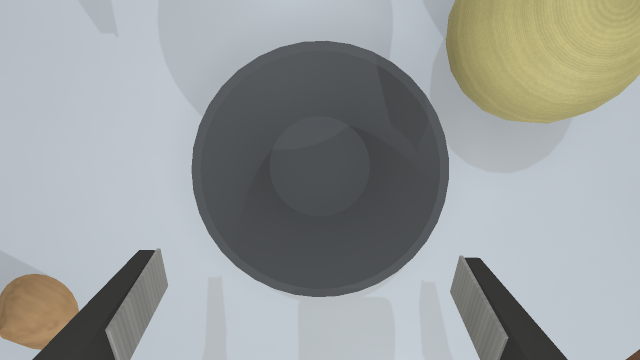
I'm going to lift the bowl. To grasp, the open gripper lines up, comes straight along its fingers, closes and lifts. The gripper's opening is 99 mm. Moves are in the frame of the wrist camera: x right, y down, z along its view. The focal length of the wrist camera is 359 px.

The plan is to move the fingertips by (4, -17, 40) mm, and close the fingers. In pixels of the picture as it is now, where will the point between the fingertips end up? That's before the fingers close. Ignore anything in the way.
(322, 212)

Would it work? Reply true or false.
true

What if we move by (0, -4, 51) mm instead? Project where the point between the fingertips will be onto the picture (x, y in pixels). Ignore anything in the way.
(313, 234)

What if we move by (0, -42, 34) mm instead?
(312, 154)

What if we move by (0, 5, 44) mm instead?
(313, 257)
